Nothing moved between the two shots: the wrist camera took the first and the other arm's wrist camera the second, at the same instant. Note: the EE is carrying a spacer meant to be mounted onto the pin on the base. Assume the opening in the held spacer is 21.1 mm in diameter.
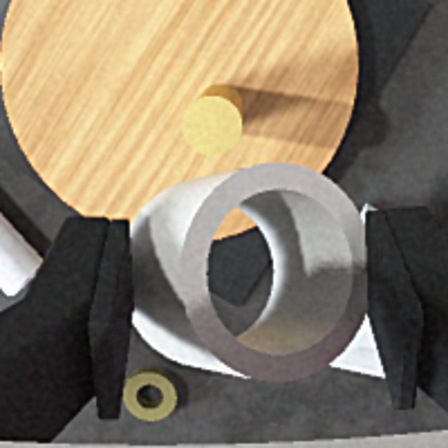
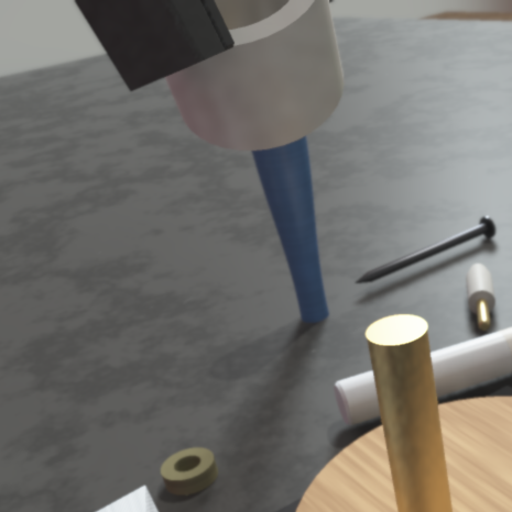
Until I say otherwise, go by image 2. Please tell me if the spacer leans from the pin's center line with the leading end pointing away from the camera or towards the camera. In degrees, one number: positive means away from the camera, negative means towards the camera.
31
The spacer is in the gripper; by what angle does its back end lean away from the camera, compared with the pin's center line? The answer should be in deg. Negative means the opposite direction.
-31
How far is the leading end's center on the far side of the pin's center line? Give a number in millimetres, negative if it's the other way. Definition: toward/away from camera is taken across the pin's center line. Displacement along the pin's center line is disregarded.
7.4
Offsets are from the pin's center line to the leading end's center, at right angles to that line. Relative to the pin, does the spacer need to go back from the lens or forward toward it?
Forward toward the lens, 7.4 mm.
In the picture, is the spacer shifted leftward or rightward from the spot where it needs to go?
It's shifted leftward.
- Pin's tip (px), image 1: x=212, y=125
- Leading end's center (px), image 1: x=210, y=272
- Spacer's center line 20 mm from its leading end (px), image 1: x=279, y=272
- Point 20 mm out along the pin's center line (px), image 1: x=207, y=136
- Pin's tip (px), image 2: x=396, y=329
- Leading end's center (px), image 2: x=261, y=89
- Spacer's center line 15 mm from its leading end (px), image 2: x=238, y=16
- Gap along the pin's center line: 46.2 mm
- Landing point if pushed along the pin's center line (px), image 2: x=312, y=327
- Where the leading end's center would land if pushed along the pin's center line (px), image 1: x=220, y=214
